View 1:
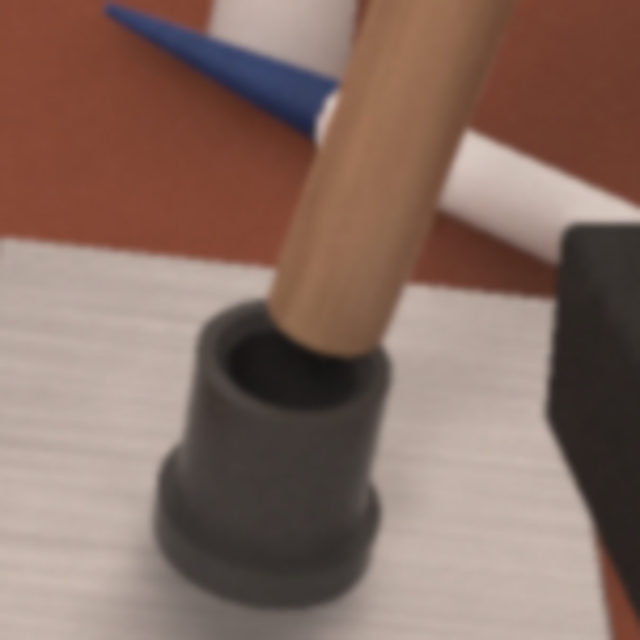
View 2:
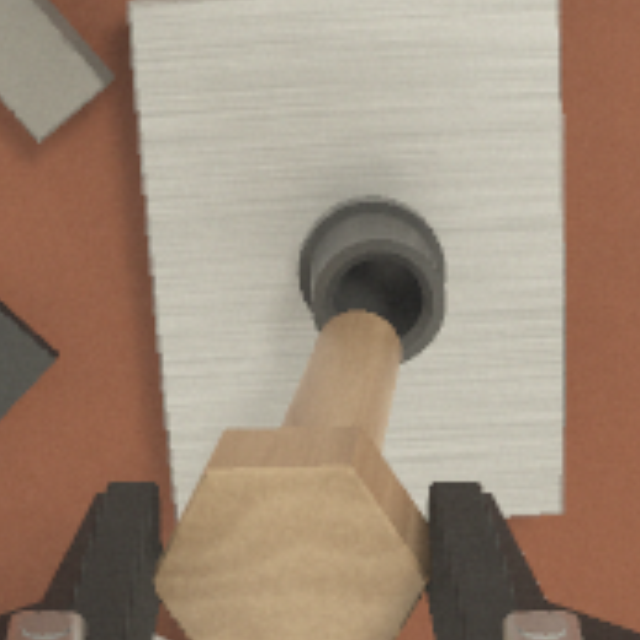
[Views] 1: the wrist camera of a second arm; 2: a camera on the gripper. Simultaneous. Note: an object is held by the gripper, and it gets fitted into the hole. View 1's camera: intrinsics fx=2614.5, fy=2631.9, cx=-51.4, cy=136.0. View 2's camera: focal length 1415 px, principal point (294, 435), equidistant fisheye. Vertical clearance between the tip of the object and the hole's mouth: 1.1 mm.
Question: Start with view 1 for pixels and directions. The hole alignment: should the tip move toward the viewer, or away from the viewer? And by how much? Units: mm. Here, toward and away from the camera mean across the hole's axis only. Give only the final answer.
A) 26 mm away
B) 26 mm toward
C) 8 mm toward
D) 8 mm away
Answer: C
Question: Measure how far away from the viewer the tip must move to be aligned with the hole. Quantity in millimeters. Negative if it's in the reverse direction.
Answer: -8
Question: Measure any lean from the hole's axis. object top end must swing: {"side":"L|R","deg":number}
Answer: {"side":"L","deg":8}
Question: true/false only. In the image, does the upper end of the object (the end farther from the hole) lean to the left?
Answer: false
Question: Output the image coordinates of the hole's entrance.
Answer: (294, 359)
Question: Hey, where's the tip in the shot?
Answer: (327, 313)
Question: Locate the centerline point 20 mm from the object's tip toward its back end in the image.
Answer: (380, 171)
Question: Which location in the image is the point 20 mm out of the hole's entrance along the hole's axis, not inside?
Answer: (321, 210)
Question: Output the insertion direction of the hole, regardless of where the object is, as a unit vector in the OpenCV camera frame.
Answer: [-0.07, 0.82, 0.56]
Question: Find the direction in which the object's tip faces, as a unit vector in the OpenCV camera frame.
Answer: [-0.20, 0.79, 0.58]
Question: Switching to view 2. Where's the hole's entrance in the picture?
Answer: (379, 304)
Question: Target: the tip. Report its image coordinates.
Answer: (358, 352)
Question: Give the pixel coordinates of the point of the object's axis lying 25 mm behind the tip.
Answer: (343, 401)
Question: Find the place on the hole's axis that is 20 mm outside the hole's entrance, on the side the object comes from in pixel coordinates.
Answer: (386, 341)
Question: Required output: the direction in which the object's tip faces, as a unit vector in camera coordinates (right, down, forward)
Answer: [0.13, -0.34, 0.93]
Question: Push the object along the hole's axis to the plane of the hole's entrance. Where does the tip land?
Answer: (358, 350)
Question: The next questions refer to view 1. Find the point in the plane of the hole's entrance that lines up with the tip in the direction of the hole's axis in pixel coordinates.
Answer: (326, 320)
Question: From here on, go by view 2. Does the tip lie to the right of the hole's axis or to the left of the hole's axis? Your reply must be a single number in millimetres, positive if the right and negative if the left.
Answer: -5
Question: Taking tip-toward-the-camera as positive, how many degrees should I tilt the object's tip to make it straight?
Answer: 2 degrees
